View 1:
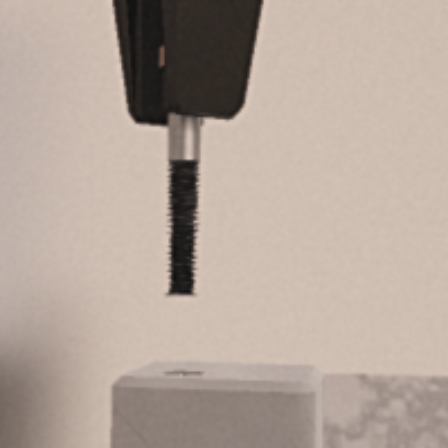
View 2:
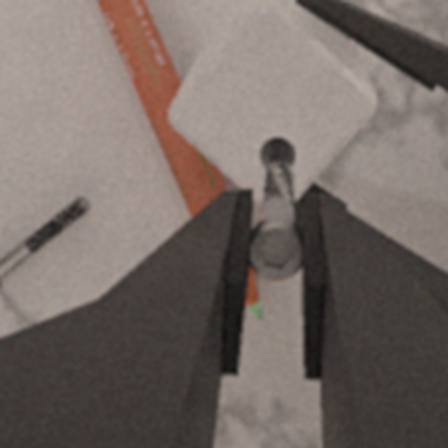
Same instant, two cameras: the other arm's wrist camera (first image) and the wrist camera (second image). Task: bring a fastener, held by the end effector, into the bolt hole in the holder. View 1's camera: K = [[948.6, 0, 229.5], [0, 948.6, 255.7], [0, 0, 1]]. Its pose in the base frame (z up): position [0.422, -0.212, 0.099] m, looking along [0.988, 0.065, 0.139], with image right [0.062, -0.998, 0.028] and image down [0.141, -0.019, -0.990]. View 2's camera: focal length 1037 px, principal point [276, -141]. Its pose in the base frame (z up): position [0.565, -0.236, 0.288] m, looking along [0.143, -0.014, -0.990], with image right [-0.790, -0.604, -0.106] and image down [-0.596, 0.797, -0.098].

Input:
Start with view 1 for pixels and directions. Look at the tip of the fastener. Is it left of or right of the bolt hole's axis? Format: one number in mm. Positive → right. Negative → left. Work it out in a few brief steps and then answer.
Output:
Tip at [181, 295], bolt hole at [182, 373]
Gap along the axis ≈ 11.2 mm
Pushed straight in, it lands at [180, 373]
Its miss has a component of 1.9 px left
Scale that way ≈ 6.92 px/mm
Offset = 1.9 / 6.92 = 0.3 mm
Final answer: -0.3

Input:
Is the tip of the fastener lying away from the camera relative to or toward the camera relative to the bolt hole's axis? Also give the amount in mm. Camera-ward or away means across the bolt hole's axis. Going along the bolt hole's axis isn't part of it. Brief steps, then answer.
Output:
View 1: tip at [181, 295], bolt hole at [182, 373]
View 2: tip at [279, 176], bolt hole at [277, 155]
Let g be the gap along the axis, d the offset away from view 1's camera, and s the offset to the right in view 1
s ≈ -0.3 mm
In view 1 it looks 11.1 mm out along the axis: 0.99 g + 0.1 d = 11.1
In view 2 it looks 0.5 mm across the axis (right is positive): -0.88 d + 0.47 s = 0.5
Solving: g = 11.3 mm, d = -0.7 mm
Final answer: toward, 0.7 mm
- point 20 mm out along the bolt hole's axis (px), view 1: [184, 235]
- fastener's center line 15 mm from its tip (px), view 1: [183, 192]
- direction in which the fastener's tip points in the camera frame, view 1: [-0.02, 1.00, -0.02]
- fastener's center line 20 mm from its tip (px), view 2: [277, 214]
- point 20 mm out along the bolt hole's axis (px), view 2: [276, 188]
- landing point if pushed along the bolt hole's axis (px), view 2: [280, 158]
